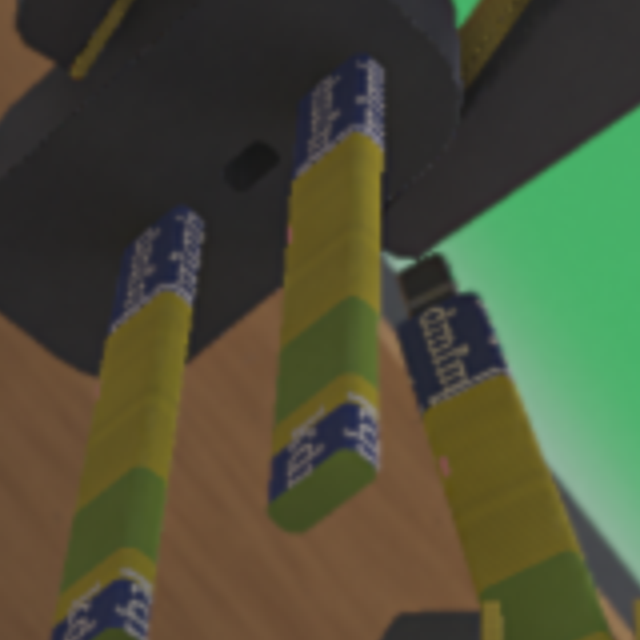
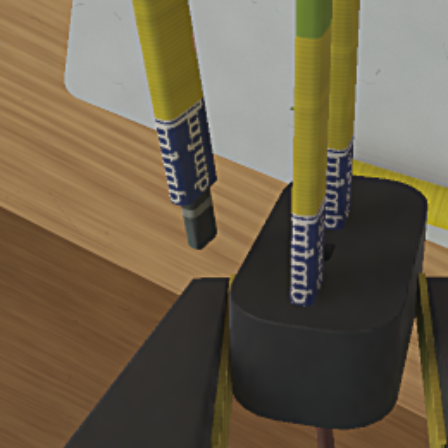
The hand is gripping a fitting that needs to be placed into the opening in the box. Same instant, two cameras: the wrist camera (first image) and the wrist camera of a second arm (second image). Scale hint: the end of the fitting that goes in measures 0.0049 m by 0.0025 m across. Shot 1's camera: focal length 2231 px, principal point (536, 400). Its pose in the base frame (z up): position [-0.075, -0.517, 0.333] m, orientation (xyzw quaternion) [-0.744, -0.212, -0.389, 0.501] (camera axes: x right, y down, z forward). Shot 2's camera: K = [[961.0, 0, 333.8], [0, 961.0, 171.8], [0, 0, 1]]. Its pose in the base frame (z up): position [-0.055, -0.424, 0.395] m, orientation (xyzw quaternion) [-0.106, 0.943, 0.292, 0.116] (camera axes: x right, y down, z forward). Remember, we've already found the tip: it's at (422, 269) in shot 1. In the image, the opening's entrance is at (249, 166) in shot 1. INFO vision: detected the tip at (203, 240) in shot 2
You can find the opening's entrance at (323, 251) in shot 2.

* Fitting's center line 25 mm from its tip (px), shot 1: (476, 423)
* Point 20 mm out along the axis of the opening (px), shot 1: (236, 292)
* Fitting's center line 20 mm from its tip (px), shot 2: (182, 122)
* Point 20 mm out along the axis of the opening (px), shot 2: (327, 126)
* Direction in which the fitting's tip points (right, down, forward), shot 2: [0.07, 0.83, 0.55]
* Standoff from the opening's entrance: 1.9 mm
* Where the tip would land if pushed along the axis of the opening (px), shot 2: (203, 251)
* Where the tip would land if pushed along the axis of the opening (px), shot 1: (422, 258)
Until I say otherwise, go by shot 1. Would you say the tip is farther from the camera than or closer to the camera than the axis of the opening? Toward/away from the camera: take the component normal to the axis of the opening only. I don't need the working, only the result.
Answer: Farther
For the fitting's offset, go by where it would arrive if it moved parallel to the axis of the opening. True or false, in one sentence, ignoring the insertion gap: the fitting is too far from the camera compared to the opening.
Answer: True, it is too far from the camera.
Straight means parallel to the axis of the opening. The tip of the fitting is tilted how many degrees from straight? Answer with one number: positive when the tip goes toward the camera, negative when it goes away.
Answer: -3°
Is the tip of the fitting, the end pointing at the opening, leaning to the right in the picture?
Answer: No
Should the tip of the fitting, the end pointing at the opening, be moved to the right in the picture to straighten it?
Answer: Yes
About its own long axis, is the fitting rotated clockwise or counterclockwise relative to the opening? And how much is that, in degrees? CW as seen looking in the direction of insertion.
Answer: 19° clockwise
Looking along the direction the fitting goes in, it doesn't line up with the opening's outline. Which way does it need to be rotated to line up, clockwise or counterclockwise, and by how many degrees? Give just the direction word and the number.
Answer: counterclockwise 19
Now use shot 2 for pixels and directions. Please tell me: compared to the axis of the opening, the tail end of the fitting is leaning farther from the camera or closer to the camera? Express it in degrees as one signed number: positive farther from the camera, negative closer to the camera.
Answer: -7
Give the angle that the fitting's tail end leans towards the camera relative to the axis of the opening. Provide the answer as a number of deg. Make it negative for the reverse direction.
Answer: +7
